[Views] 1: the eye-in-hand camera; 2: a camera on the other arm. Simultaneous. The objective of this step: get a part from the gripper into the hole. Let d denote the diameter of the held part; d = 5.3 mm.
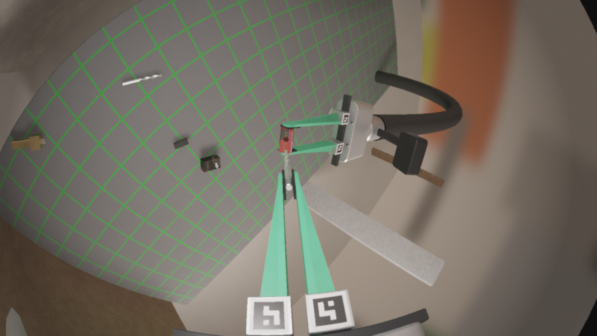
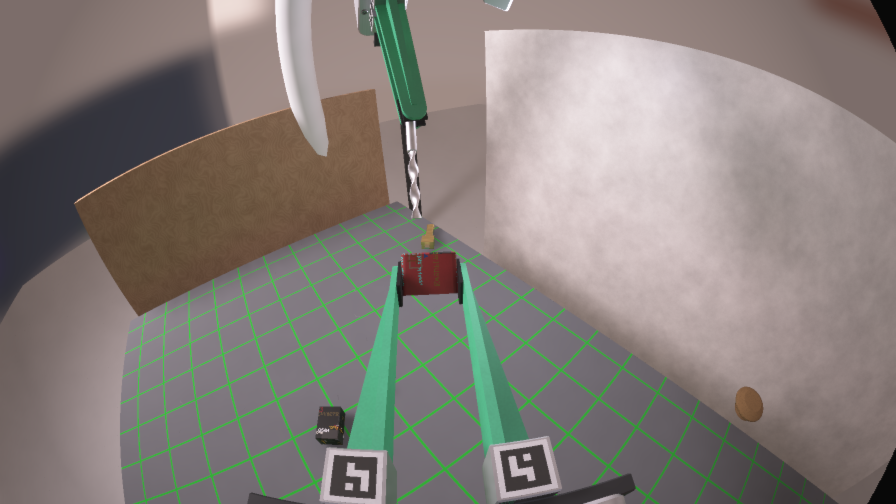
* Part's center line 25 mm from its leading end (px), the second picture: (413, 171)
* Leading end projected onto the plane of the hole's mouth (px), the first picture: (286, 146)
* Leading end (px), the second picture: (416, 218)
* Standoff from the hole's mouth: 17.6 mm
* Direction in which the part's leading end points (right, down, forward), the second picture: [0.08, 0.99, -0.10]
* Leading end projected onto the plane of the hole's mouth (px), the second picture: (418, 254)
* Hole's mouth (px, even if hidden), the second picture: (433, 253)
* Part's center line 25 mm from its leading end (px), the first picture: (287, 163)
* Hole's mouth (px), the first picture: (286, 139)
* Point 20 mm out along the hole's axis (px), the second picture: (431, 213)
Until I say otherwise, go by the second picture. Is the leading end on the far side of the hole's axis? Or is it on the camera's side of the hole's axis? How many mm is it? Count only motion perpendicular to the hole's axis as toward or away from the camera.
0.8 mm to the camera's side
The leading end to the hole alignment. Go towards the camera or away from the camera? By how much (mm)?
0.8 mm away
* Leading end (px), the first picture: (286, 152)
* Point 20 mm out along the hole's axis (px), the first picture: (286, 145)
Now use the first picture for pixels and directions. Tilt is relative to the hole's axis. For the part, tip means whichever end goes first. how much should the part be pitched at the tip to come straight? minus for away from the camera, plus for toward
-1.6°
